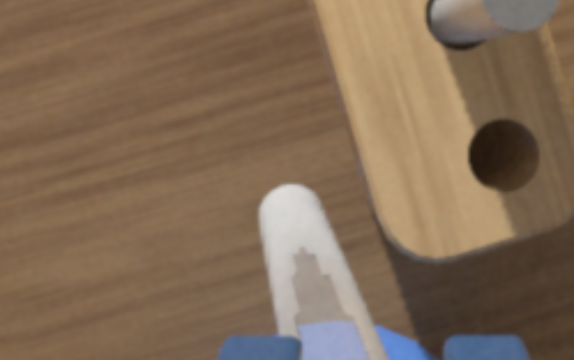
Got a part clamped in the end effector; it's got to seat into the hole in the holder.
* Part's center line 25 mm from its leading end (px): (306, 267)
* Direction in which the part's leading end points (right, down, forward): [-0.13, 0.00, 0.99]
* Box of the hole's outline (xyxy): [467, 119, 539, 192]
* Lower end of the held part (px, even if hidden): (290, 216)
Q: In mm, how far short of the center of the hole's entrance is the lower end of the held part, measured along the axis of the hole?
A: Hard to tell from nearly end-on: roughly 6 to 25 mm. A side view would settle it.
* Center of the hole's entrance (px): (503, 155)
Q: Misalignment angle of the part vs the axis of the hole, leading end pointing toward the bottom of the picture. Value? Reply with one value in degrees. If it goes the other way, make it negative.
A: -6
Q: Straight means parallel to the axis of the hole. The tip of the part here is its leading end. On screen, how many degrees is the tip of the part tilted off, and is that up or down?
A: 6°, up
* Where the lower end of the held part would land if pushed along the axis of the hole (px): (292, 201)
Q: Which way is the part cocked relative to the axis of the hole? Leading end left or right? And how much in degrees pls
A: Left, 4°
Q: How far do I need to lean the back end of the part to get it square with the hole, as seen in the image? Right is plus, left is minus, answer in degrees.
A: -4°
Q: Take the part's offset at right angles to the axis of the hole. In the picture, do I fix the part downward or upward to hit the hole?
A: Fix it upward in the picture.
